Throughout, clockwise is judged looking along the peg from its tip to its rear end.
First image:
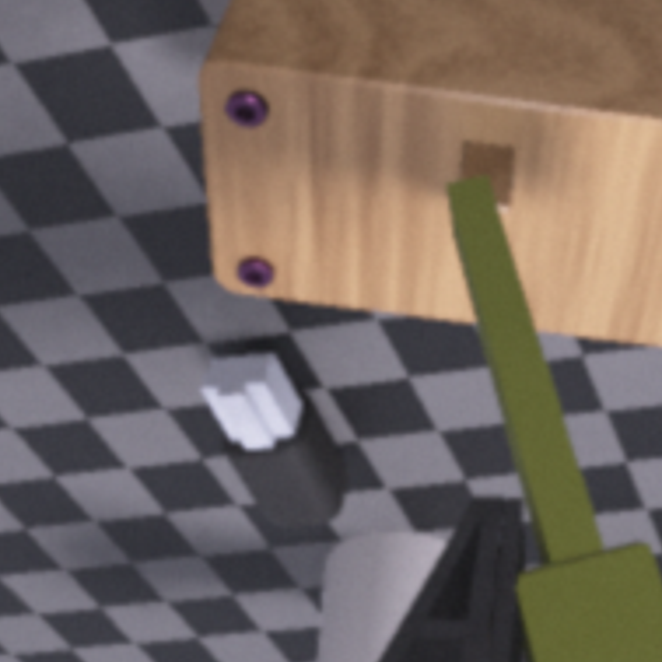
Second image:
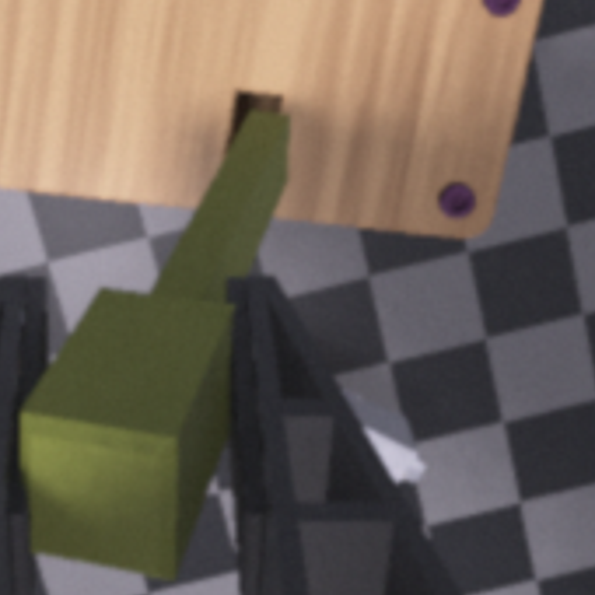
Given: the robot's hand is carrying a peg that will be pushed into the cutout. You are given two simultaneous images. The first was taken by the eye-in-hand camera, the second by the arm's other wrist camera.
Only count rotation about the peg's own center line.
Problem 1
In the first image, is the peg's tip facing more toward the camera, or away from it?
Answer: Away
